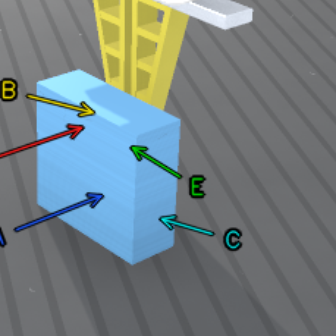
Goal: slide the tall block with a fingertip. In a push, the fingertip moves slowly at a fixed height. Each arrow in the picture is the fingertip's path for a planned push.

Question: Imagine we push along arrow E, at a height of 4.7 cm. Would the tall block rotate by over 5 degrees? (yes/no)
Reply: no

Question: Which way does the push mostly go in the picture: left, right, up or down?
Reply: left
